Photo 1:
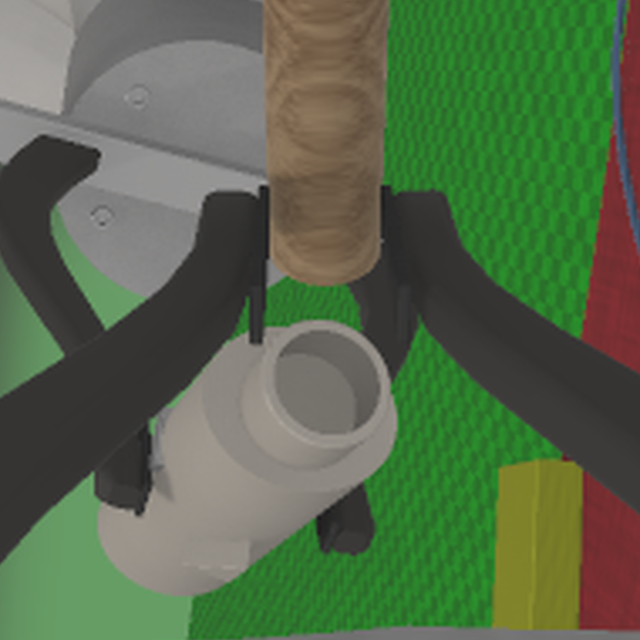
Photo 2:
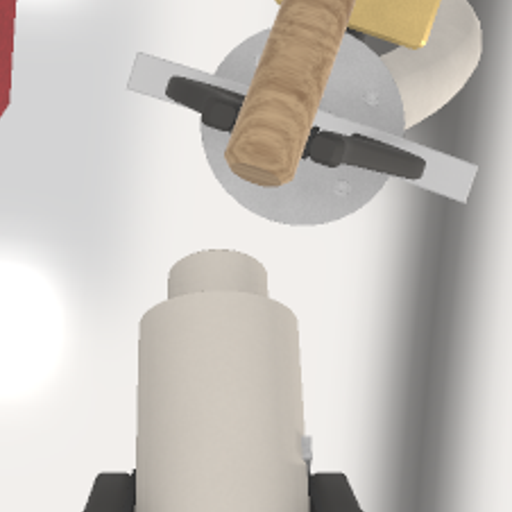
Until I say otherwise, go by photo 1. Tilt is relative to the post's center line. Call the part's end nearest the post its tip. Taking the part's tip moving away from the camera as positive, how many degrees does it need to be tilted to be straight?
21°
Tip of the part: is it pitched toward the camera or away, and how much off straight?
Toward, 21°
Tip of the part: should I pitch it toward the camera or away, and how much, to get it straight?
Away, 21°
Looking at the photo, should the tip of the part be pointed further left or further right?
It should be pointed further left.
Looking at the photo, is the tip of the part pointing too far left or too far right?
It's pointing too far right.
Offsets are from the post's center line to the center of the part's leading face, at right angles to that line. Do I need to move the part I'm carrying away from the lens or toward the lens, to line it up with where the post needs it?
I need to move it away from the lens.
